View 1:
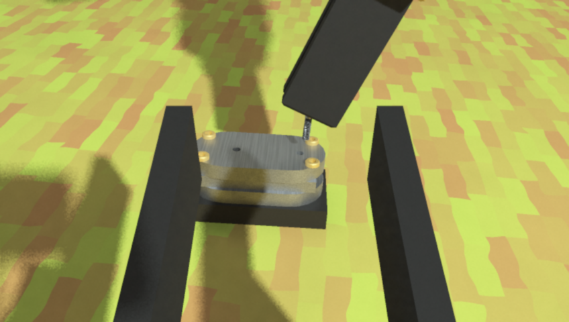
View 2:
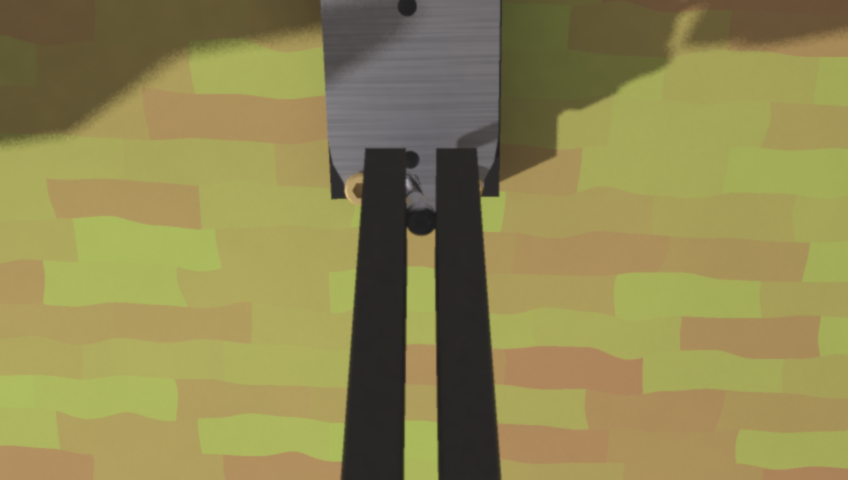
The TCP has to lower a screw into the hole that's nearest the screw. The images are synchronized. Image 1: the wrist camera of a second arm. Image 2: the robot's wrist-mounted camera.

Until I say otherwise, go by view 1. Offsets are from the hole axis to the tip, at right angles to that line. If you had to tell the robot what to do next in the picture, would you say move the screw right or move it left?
I'd say move it left.
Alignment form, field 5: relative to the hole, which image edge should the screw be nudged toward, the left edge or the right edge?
Left edge
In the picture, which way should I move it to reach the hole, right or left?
left
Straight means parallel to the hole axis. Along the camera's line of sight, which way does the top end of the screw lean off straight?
Away from the camera
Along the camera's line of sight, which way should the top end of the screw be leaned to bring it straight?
Toward the camera
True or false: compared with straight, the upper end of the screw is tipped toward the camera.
False
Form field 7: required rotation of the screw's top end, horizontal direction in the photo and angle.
Left, 4°
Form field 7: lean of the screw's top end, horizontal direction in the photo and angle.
Right, 4°
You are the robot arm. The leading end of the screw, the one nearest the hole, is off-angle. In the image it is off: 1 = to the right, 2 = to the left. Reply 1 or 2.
2
